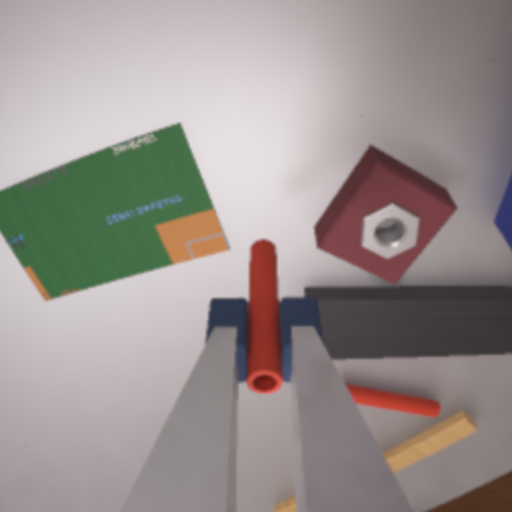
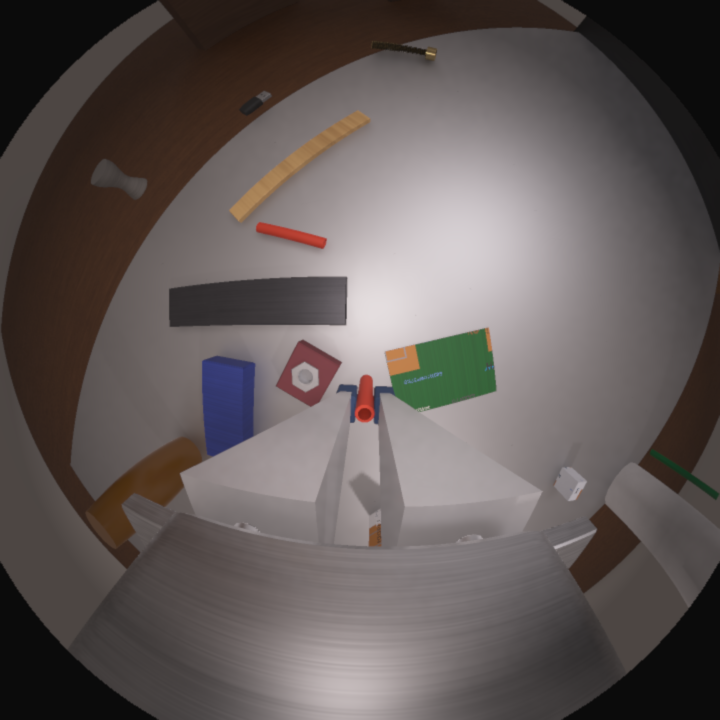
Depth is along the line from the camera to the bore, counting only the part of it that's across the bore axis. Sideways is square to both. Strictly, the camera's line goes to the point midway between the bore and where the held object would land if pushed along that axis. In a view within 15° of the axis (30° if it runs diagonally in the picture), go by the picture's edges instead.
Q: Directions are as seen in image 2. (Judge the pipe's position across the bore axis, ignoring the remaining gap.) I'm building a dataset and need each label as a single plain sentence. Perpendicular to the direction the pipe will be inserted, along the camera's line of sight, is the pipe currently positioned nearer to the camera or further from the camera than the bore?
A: It is positioned nearer to the camera.
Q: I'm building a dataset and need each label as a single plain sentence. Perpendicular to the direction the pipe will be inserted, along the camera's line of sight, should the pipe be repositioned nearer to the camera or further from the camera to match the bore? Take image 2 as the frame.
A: It should be repositioned further from the camera.
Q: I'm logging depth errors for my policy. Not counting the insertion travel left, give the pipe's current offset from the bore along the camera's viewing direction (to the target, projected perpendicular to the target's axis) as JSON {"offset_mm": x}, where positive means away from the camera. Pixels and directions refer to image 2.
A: {"offset_mm": -20.7}
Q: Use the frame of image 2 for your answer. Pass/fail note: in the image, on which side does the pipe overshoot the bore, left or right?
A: Right
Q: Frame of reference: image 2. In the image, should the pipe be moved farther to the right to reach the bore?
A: No
